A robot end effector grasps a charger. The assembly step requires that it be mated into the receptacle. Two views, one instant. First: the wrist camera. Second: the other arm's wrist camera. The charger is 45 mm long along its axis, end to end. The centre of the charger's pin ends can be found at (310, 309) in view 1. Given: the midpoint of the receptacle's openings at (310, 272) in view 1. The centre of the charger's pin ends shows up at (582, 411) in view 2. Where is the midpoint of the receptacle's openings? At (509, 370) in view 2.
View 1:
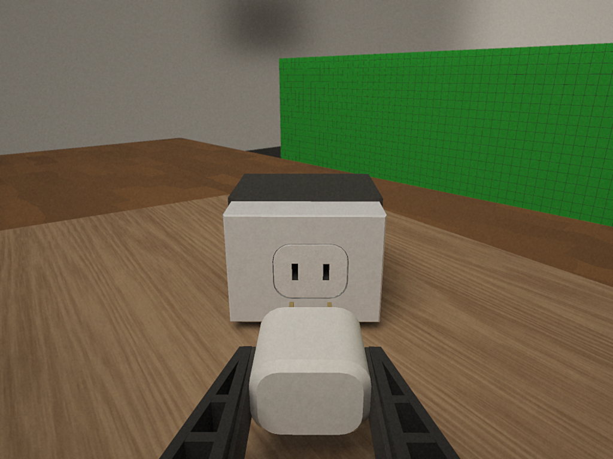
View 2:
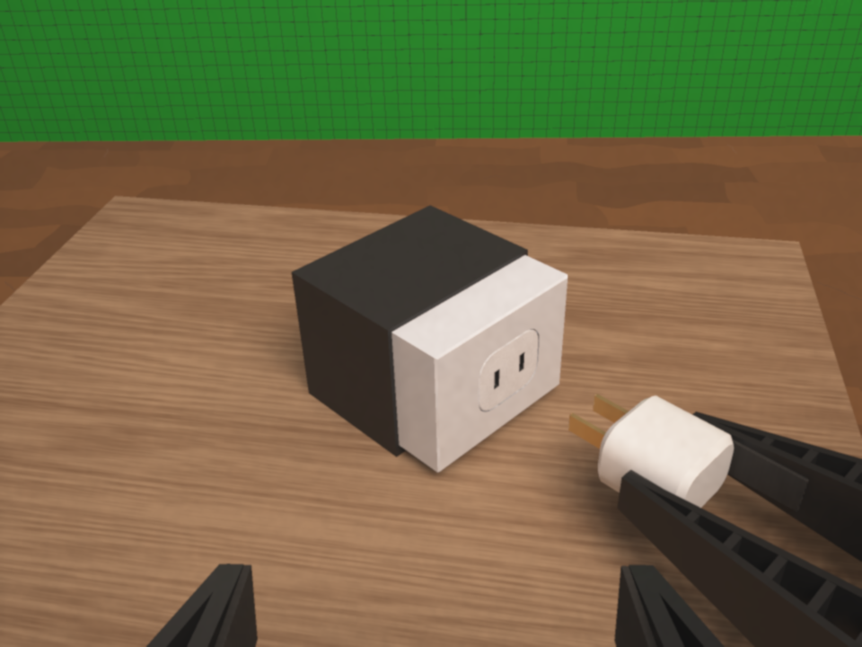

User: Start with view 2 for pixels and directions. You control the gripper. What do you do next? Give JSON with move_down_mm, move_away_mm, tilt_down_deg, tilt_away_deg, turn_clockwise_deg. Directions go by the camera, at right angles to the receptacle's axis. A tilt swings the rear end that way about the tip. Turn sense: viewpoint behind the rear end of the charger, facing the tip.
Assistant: {"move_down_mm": 0.3, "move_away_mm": 0.3, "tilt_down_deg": 0, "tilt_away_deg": 0, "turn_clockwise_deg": 0}
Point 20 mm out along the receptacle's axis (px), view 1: (310, 295)
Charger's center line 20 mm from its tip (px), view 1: (310, 344)
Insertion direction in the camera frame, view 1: [0.00, -0.34, 0.94]
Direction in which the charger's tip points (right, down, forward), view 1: [0.00, -0.34, 0.94]
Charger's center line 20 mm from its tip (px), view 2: (635, 441)
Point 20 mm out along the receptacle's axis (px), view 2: (555, 397)
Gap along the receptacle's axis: 0.0306 m
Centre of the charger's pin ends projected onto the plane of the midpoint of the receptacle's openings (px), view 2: (509, 369)
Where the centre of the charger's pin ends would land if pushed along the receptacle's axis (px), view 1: (310, 271)
